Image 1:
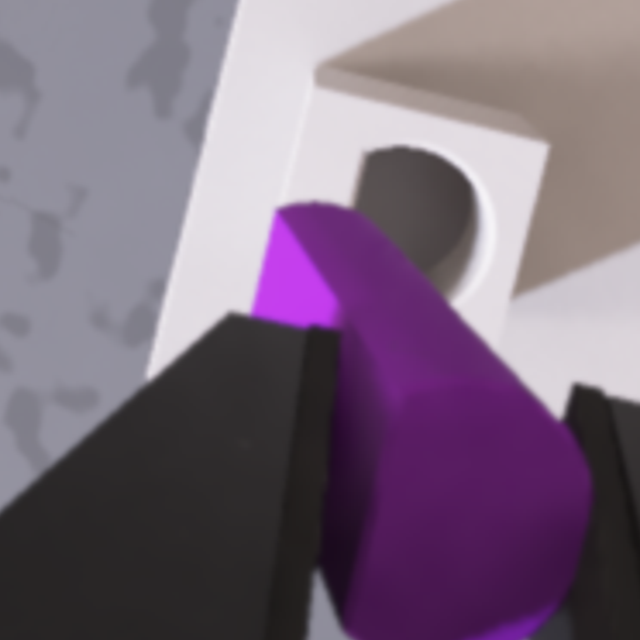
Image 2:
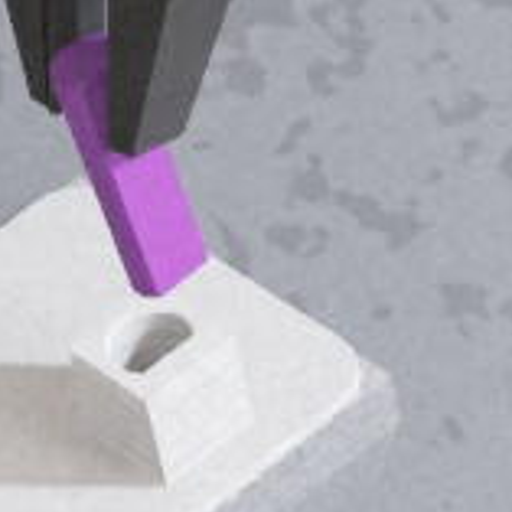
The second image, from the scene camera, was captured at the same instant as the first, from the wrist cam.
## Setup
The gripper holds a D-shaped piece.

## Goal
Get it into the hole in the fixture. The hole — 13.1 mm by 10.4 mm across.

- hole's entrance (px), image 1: [401, 233]
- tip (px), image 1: [309, 294]
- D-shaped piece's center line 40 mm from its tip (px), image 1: [447, 517]
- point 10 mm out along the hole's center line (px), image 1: [407, 260]
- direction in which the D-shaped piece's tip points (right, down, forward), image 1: [-0.21, -0.07, 0.98]
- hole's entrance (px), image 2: [150, 341]
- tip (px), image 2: [170, 273]
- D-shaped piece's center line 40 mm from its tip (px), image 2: [90, 65]
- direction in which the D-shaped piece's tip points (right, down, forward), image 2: [0.37, 0.76, 0.53]
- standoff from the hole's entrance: 17 mm
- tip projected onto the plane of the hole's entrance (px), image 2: [189, 350]
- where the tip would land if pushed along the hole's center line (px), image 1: [311, 244]
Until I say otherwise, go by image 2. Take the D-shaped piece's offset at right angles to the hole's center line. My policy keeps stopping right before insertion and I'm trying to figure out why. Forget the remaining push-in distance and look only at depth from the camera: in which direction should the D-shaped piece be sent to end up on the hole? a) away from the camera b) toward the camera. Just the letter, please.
a
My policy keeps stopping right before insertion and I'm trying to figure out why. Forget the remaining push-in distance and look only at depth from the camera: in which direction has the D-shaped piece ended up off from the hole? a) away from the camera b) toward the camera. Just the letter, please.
b
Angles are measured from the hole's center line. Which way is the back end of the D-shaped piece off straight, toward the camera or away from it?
Away from the camera, by 7°.
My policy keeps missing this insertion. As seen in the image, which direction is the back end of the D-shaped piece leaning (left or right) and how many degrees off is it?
Left, 6 degrees
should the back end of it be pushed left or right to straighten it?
right
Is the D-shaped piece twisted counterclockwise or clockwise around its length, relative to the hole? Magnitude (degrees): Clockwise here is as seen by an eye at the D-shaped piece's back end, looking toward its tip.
counterclockwise, 1°
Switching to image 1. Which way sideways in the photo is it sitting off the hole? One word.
left
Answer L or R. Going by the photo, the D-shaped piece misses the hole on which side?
L
